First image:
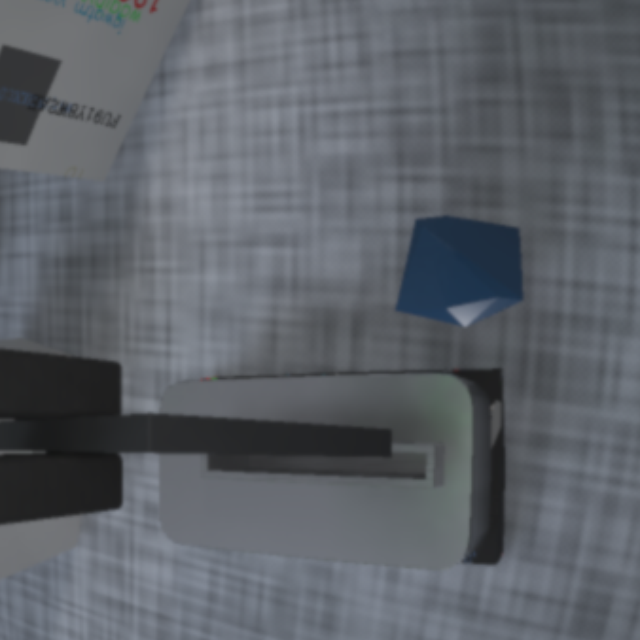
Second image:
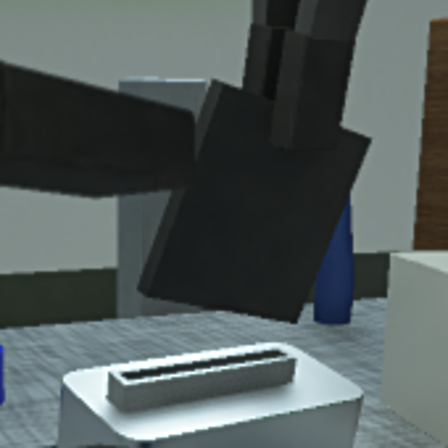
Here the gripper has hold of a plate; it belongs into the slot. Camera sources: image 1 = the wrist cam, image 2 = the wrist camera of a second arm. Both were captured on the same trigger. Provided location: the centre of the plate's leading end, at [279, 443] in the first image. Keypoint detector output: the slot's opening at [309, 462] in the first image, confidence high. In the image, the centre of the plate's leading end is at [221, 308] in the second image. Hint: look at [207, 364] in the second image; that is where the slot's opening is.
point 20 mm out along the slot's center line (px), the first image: [276, 465]
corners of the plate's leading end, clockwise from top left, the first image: [189, 432], [392, 429], [392, 457], [189, 454]
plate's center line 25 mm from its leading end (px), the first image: [203, 440]
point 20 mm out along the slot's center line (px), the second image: [214, 308]
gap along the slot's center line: 22.3 mm
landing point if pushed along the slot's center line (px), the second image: [212, 371]
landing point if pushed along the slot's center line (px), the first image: [315, 442]
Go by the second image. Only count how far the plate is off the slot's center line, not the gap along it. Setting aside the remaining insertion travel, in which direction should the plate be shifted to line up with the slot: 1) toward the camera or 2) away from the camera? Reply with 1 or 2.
2
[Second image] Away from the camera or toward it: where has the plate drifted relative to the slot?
Toward it
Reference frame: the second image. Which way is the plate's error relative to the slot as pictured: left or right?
Right
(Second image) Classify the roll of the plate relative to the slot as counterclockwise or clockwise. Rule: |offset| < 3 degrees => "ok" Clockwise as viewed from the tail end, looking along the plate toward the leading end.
ok
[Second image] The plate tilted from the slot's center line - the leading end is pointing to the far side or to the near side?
near side
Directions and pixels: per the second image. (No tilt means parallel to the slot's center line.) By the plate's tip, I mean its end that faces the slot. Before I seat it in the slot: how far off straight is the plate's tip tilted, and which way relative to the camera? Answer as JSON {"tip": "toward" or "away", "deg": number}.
{"tip": "toward", "deg": 8}
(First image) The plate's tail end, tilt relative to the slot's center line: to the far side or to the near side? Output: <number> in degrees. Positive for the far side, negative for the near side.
15
